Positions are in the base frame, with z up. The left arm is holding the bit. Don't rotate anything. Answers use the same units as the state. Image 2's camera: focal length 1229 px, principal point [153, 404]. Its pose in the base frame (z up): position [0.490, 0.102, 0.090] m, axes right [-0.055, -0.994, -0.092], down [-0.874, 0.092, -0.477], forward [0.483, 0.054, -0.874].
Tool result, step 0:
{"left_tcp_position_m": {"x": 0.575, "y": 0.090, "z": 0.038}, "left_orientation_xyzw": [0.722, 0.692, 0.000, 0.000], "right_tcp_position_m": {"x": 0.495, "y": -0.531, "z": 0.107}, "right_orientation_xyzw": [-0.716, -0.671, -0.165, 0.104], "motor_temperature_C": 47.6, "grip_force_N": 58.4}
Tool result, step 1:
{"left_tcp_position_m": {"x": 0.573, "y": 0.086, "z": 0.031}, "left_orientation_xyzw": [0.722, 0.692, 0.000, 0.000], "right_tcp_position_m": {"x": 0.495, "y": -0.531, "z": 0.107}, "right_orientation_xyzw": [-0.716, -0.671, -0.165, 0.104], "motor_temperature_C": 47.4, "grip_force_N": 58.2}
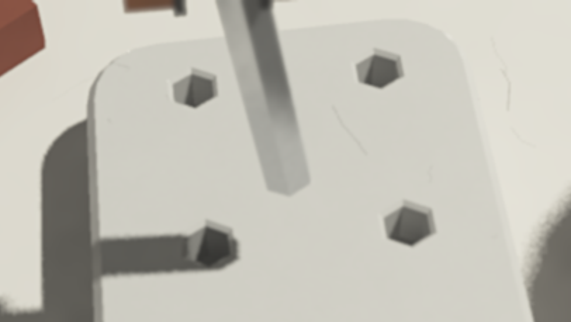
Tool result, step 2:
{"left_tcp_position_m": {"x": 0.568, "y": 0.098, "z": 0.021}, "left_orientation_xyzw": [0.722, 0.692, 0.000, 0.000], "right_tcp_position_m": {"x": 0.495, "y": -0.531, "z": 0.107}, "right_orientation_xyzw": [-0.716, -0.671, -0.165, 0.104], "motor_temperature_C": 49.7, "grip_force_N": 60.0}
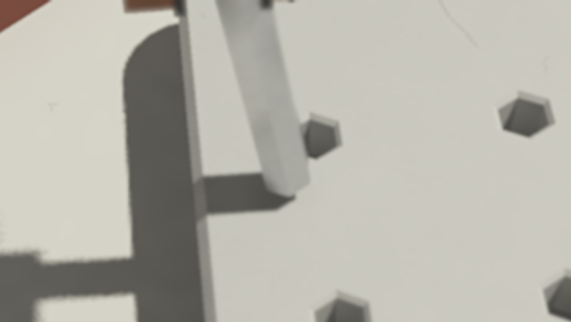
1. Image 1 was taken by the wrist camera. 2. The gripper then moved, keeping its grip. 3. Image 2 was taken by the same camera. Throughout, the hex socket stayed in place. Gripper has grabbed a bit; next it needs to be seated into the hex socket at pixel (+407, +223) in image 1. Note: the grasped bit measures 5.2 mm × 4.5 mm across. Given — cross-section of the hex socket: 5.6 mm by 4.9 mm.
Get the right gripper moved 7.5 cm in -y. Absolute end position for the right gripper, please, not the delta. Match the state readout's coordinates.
{"x": 0.495, "y": -0.606, "z": 0.107}
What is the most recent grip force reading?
60.0 N
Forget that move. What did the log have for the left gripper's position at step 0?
{"x": 0.575, "y": 0.090, "z": 0.038}
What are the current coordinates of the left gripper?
{"x": 0.568, "y": 0.098, "z": 0.021}
